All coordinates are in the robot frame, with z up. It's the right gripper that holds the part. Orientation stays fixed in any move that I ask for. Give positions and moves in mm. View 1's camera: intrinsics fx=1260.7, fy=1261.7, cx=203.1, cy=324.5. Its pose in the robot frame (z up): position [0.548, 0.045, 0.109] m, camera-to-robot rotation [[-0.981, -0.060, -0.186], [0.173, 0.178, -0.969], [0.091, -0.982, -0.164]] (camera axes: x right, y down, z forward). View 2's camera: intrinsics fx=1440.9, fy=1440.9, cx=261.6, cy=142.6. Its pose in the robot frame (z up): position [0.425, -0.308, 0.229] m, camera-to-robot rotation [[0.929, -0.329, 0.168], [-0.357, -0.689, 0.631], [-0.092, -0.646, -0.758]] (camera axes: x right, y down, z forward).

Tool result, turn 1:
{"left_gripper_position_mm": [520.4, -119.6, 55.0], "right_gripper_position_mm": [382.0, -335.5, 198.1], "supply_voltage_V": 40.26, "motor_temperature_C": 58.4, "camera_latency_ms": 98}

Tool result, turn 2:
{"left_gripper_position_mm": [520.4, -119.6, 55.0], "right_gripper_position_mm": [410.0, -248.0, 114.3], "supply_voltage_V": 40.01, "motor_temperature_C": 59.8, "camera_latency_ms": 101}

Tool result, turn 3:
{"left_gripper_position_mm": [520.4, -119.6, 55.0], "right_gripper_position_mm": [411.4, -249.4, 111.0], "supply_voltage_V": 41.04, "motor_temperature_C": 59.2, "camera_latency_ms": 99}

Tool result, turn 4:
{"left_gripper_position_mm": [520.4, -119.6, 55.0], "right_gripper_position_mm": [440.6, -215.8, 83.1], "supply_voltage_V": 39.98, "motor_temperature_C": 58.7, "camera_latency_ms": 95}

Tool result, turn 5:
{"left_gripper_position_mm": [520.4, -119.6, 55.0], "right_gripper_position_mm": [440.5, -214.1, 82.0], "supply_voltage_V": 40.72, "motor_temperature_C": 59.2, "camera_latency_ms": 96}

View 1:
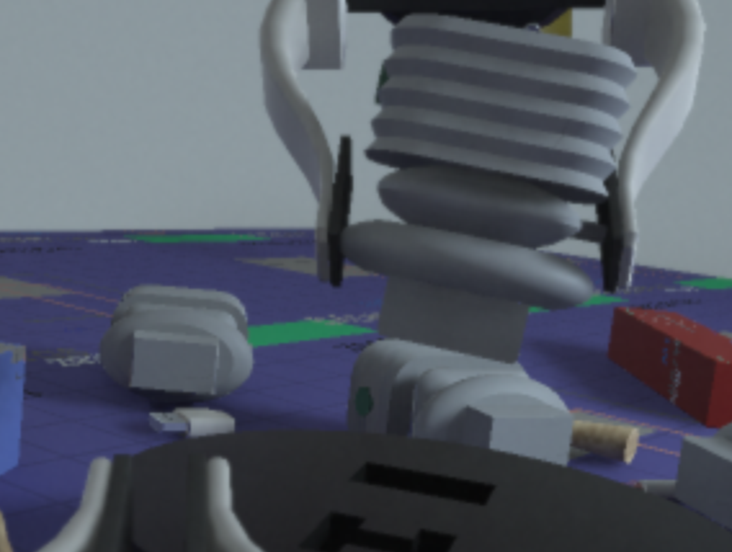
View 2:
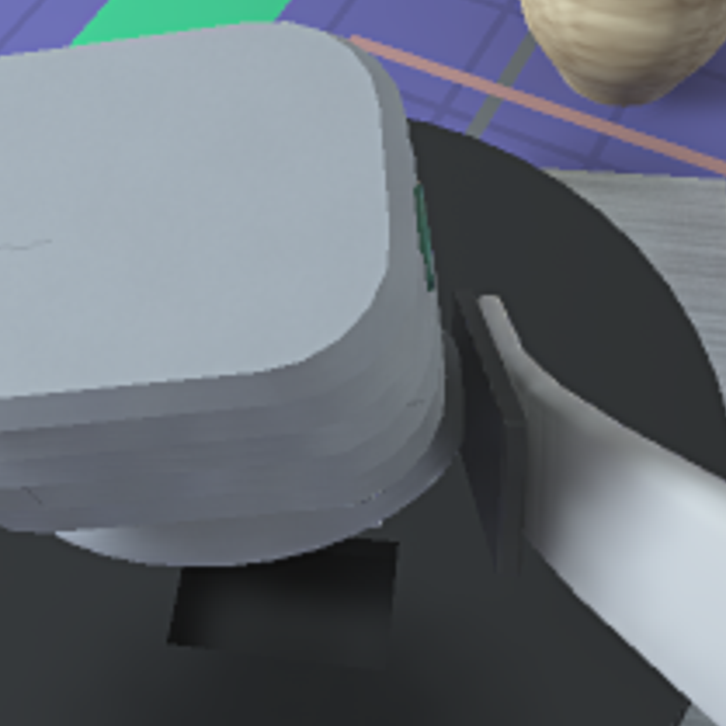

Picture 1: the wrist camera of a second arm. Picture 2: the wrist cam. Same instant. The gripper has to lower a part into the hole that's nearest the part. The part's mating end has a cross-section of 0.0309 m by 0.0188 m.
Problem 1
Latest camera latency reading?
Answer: 96 ms

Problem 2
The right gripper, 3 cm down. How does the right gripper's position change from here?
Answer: [0.0, 0.0, -30.0]
